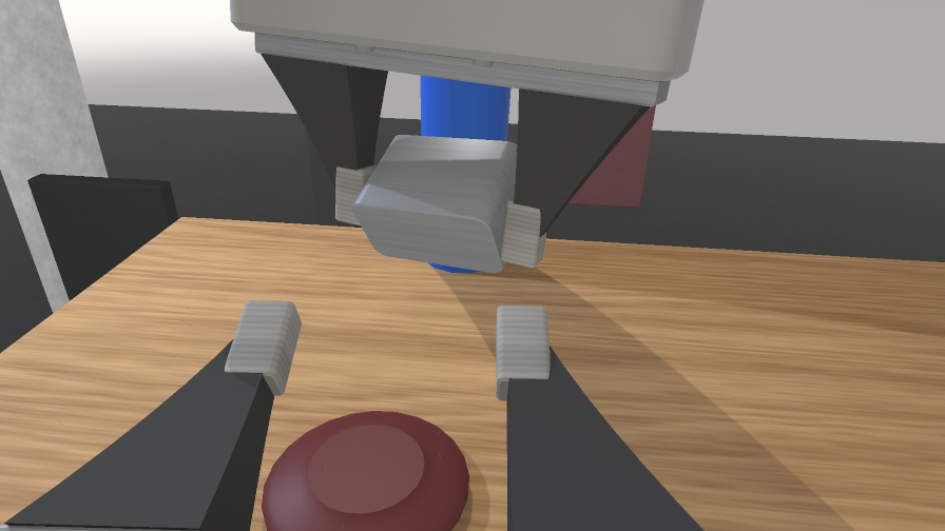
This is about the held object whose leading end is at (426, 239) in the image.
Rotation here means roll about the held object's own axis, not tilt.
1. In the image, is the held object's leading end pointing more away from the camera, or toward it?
toward

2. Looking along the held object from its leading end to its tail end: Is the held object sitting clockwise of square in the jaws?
no
